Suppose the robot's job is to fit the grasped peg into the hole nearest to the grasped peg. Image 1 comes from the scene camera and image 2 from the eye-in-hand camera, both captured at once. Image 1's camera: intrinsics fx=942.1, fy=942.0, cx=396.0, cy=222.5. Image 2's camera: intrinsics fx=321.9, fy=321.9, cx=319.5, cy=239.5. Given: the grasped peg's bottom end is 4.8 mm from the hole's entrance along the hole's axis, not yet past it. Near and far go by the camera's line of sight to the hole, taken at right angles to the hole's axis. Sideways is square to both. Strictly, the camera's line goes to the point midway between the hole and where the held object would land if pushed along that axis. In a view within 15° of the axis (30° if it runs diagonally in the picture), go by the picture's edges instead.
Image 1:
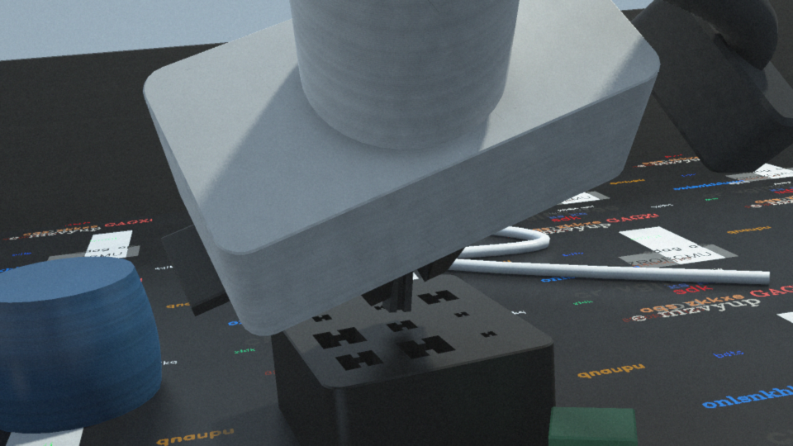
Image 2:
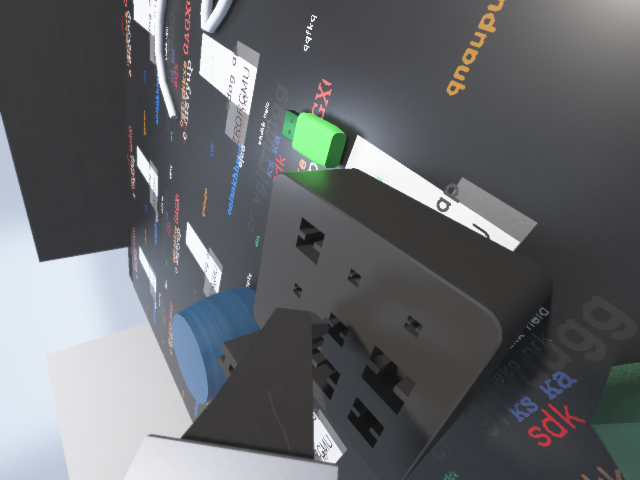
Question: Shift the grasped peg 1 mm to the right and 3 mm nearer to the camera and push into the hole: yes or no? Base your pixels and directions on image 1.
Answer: No. Tilt the grasped peg's tail end 7° to the left, pivoting on its tip. Then make that move, and guide it straight in.

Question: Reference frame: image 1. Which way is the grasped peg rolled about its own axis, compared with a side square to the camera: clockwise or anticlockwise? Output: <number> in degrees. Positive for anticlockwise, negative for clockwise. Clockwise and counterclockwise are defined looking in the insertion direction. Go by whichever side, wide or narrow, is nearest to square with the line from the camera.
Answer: 20

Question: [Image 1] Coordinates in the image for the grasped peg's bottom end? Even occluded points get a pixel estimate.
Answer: [396, 308]

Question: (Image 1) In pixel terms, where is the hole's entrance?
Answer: [401, 325]

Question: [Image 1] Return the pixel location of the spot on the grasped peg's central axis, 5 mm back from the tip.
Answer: [397, 294]

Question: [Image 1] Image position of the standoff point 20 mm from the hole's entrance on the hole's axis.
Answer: [397, 266]

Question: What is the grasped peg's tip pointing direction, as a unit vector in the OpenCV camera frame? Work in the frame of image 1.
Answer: [-0.06, 0.98, 0.20]

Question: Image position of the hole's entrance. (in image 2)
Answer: [336, 329]

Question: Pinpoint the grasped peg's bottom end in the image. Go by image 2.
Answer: [318, 328]

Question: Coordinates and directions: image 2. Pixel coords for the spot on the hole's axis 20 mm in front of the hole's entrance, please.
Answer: [285, 355]

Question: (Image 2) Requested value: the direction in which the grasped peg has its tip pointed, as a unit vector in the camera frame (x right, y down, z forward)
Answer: [0.70, -0.07, 0.71]

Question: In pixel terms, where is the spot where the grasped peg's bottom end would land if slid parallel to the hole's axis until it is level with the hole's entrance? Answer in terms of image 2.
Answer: [329, 323]

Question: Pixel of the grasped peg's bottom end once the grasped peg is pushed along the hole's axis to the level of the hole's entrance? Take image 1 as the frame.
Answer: [397, 322]

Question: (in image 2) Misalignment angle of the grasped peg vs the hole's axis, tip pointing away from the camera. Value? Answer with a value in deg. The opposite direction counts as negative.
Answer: 7
